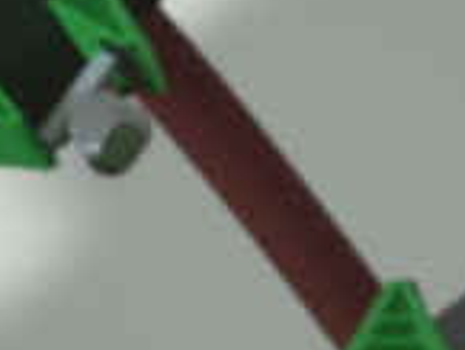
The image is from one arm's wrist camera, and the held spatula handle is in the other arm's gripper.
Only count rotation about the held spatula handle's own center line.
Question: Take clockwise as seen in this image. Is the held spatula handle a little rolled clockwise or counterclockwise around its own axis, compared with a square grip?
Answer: Counterclockwise

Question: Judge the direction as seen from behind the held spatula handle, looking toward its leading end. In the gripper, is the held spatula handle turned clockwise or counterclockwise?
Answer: Clockwise

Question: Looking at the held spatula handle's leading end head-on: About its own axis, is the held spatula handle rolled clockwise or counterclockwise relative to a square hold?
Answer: Counterclockwise

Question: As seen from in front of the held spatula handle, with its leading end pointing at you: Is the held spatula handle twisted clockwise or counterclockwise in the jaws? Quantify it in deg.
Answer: Counterclockwise, 18°
